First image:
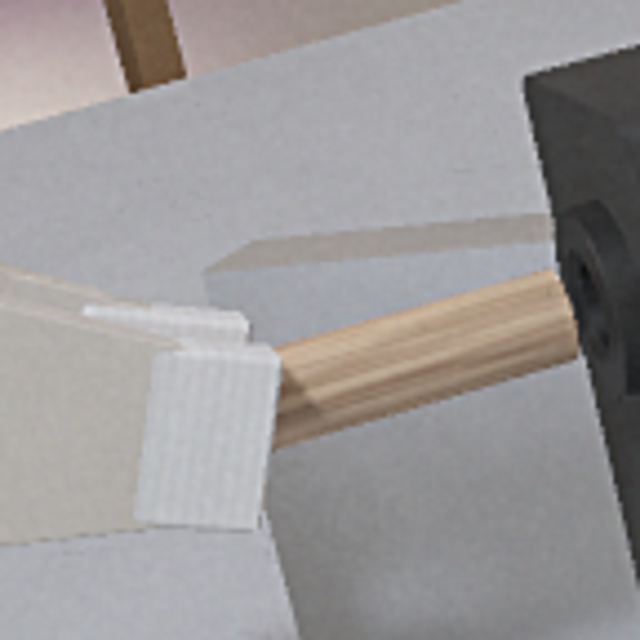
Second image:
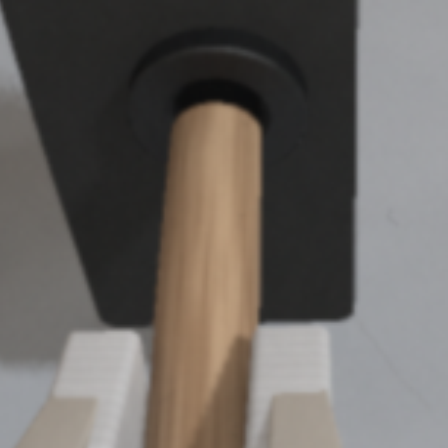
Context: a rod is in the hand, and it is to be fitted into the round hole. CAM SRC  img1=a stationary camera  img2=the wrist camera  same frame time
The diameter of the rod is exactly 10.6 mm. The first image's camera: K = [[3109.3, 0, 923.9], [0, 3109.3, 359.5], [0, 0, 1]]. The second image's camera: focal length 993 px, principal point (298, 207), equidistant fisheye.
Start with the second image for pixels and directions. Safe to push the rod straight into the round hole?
Yes. It's lined up and straight, so slide it straight in.
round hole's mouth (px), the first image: (588, 306)
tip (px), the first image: (562, 314)
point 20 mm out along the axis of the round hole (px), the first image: (414, 357)
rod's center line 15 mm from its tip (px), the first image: (431, 352)
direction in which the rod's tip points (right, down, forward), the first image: [0.91, -0.28, 0.31]
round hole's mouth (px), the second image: (216, 118)
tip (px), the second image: (216, 136)
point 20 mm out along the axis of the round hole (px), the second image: (209, 247)
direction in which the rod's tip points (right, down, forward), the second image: [-0.01, -0.76, 0.65]
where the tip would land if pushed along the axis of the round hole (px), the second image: (217, 118)
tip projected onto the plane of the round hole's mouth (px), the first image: (588, 306)
